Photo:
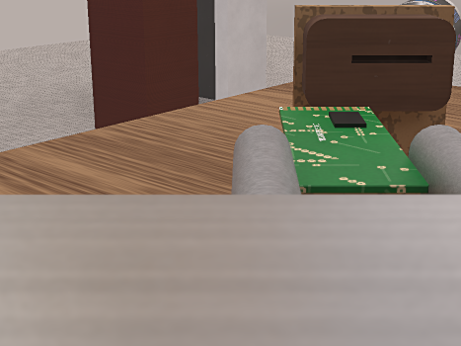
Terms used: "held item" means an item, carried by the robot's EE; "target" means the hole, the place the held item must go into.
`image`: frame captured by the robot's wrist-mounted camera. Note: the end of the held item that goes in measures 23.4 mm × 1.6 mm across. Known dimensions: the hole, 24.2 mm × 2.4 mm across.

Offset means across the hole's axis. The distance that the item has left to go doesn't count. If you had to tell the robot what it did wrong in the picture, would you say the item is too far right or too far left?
I'd say it's too far left.

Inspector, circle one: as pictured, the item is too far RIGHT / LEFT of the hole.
Left

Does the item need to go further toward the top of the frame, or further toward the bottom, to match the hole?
Further toward the top

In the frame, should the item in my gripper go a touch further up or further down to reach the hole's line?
up

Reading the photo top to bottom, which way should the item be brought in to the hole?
Toward the top
